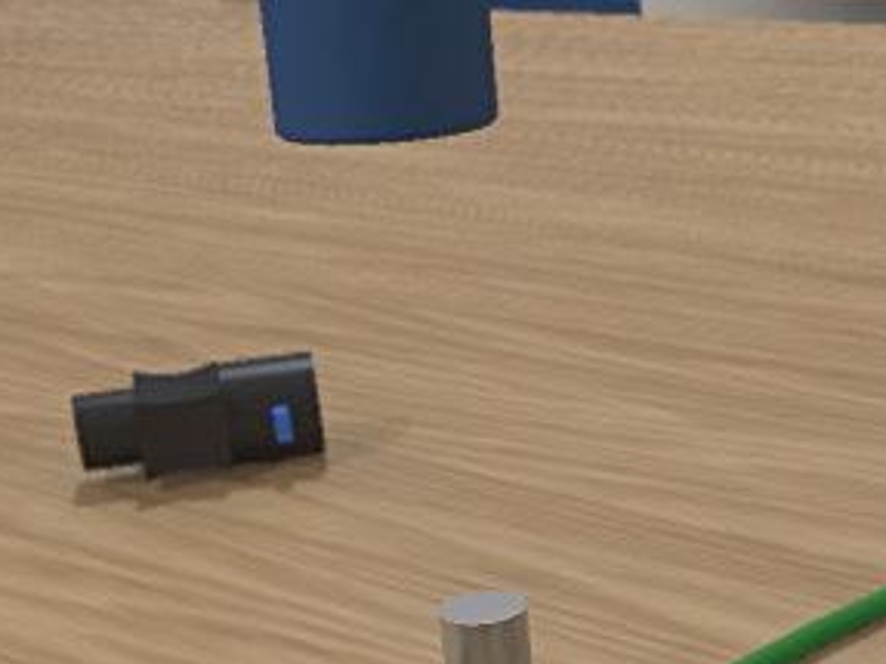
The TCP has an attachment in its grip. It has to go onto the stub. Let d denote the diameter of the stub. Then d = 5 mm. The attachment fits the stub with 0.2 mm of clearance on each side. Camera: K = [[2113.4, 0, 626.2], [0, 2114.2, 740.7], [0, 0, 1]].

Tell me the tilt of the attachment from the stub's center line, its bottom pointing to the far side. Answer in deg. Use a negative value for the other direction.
-2
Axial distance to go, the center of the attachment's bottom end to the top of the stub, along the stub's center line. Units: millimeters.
25.9 mm
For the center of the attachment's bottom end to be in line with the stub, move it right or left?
right
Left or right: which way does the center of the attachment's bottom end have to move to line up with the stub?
right
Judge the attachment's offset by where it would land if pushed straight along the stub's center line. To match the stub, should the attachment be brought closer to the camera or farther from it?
Closer
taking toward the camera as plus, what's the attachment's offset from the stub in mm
-4.2 mm
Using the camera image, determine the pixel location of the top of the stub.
(482, 607)
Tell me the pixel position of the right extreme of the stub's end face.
(526, 602)
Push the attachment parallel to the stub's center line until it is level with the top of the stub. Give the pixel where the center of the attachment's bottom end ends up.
(442, 584)
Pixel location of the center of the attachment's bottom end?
(387, 128)
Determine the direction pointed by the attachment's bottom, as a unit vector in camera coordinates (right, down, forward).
[0.06, 0.91, 0.41]
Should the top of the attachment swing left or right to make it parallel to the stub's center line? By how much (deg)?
1° left
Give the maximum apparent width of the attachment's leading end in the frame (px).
223
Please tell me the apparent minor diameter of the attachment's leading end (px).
30
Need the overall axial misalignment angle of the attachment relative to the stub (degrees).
2
